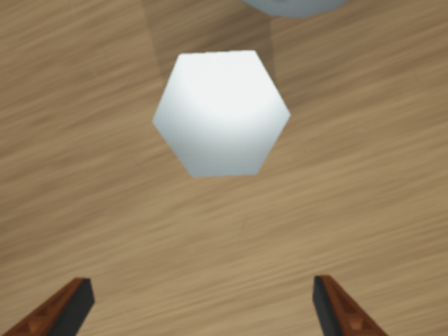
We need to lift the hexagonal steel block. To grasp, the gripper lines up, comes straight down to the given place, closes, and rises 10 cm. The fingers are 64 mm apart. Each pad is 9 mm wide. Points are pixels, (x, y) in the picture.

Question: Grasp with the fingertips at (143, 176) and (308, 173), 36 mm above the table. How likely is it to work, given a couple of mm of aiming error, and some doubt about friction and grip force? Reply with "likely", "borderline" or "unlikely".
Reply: borderline
